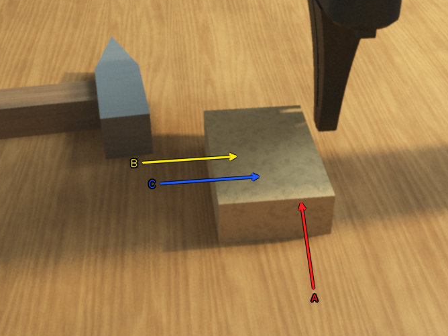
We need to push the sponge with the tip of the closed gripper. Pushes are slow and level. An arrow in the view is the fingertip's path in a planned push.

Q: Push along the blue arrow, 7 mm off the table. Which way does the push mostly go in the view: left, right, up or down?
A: right

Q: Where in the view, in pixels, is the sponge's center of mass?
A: (263, 168)

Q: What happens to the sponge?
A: It slides along with almost no turn.
